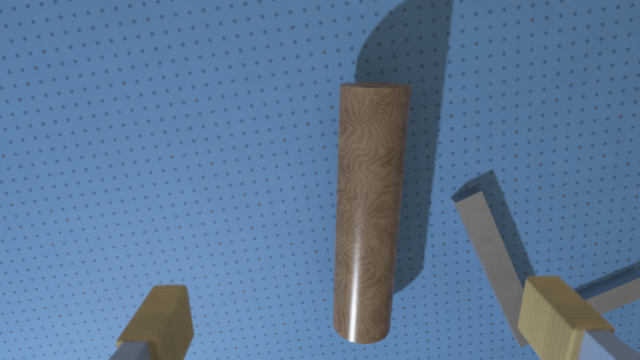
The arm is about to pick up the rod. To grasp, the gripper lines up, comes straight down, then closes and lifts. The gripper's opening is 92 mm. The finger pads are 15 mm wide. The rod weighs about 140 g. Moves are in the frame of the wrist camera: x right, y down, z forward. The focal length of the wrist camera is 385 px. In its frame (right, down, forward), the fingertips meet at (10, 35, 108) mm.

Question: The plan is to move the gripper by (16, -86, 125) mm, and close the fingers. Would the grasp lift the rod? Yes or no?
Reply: Yes

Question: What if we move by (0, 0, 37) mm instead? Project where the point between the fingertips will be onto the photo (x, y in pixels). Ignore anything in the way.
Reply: (347, 274)

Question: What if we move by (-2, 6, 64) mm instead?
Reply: (337, 272)
